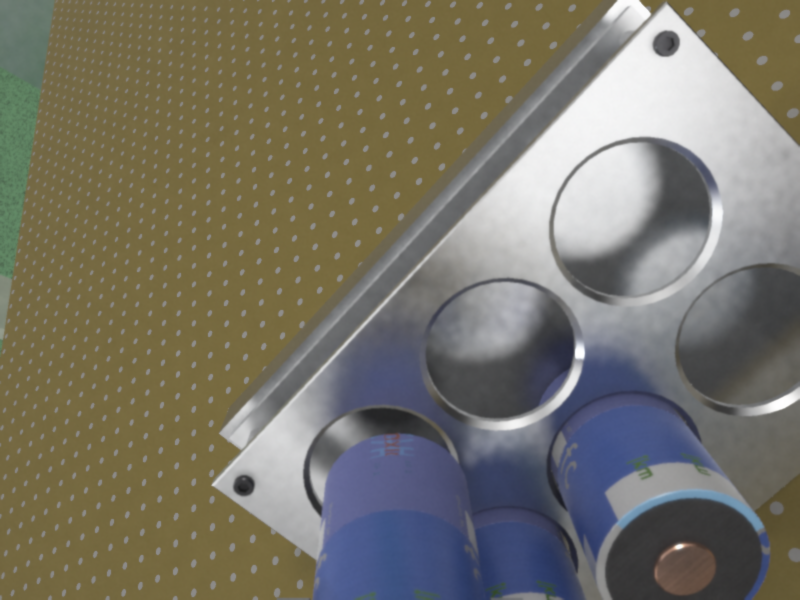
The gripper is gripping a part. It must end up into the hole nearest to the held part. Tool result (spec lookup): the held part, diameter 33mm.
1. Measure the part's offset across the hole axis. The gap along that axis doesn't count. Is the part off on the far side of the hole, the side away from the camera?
Yes

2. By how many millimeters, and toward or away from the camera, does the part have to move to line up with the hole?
2.6 mm toward the camera.

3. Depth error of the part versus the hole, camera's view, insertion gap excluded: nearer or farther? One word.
farther

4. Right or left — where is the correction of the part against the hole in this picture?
Left

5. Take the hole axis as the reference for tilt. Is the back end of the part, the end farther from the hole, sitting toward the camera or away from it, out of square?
Away from it

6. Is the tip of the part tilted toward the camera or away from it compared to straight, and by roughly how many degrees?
Toward the camera, 5°

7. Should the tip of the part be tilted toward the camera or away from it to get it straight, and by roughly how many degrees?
Away from the camera, 5°
